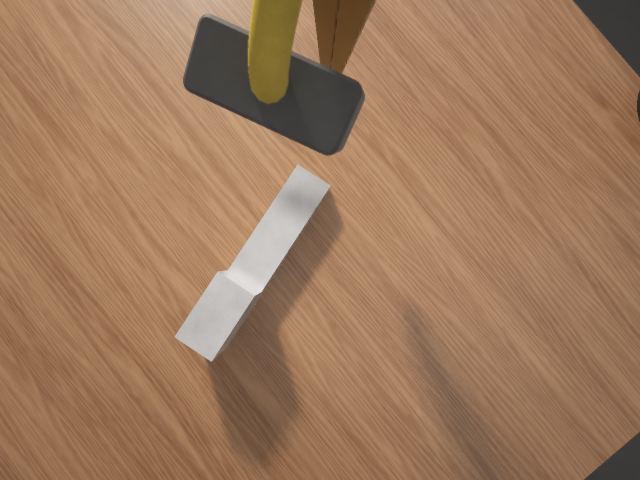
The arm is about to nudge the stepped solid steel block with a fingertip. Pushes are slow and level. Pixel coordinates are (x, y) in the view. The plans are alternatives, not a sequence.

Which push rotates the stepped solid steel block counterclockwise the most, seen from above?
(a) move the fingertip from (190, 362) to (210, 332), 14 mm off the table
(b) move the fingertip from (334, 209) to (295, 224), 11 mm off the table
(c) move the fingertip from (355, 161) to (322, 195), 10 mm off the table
(b)
